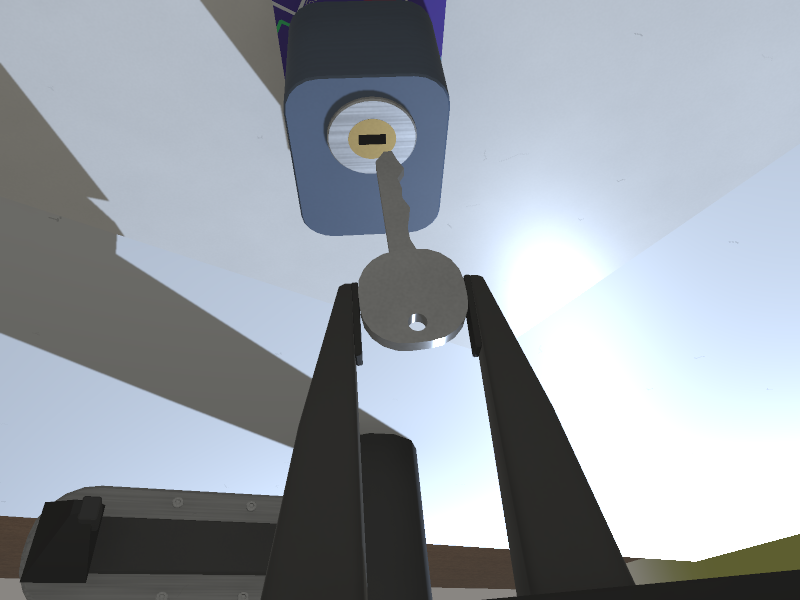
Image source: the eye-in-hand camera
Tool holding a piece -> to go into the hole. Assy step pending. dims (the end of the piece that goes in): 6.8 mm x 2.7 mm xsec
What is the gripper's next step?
Tilt the piece's rear end 3 degrees left and 7 degrees closer to the camera, pivoting on its tip. Shift the piece 3.6 mm left and 2.5 mm farther from the camera. Then guide it straight in.
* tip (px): (387, 155)
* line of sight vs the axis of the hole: 37 degrees
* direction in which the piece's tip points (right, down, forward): [-0.14, -0.86, 0.49]
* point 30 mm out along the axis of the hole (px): (379, 220)
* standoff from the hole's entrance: 10.1 mm
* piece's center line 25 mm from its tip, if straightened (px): (395, 227)
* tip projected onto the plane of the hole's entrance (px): (385, 130)
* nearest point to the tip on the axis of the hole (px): (374, 164)
